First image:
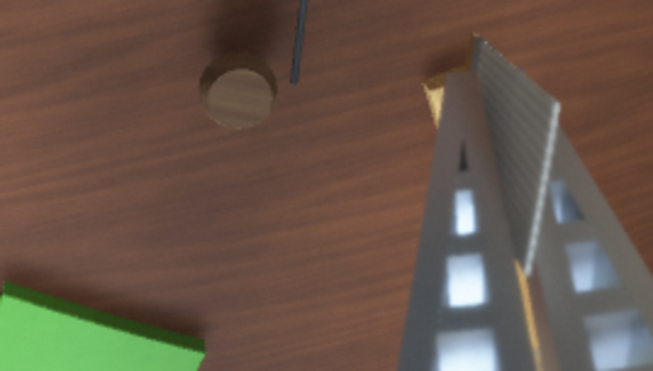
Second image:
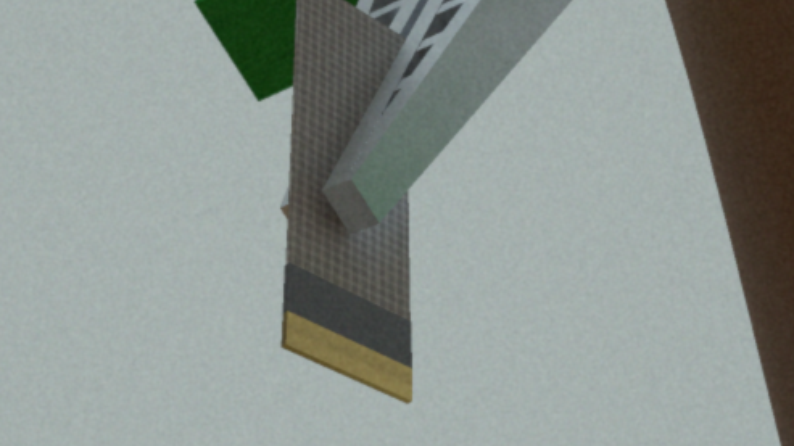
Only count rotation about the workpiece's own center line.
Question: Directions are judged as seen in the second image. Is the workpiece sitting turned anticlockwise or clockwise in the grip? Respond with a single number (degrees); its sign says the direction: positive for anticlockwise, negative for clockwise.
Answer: 13
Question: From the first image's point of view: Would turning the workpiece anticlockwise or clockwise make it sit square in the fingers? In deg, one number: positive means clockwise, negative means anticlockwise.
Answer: -13
